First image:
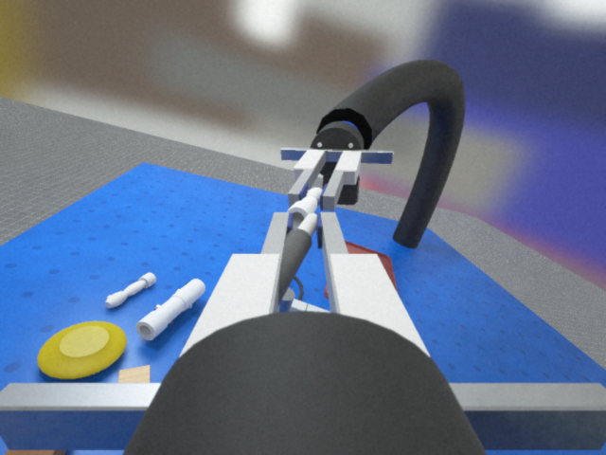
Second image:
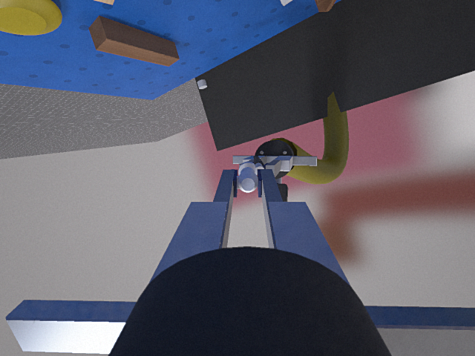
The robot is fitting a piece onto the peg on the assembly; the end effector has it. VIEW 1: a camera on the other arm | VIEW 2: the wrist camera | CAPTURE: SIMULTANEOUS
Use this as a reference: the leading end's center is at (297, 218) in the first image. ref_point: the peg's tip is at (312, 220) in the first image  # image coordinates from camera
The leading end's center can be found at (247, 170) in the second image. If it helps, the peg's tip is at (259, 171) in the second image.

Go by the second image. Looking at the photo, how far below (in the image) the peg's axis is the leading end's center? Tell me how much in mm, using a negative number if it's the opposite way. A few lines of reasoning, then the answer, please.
Leading end at (247, 170), peg at (259, 171)
Gap along the axis ≈ 5.4 mm
Pushed straight on, it lands at (247, 169)
Its miss has a component of 1.8 px toward the top of the picture
Scale that way ≈ 1.04 px/mm
Offset = 1.8 / 1.04 = 1.7 mm
Final answer: -1.7
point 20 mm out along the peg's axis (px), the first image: (319, 210)
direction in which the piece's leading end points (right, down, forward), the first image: [-0.25, 0.35, -0.90]
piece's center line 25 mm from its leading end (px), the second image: (247, 174)
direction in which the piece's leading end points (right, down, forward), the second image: [0.04, -0.17, 0.98]
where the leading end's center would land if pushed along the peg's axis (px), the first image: (294, 221)
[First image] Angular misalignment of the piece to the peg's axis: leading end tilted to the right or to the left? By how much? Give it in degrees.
0°
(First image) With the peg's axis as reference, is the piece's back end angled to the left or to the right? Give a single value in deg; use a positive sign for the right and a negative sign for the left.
0
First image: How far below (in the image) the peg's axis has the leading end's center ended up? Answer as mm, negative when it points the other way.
1.9
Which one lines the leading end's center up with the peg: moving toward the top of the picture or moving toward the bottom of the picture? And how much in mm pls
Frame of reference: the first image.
1.9 mm up
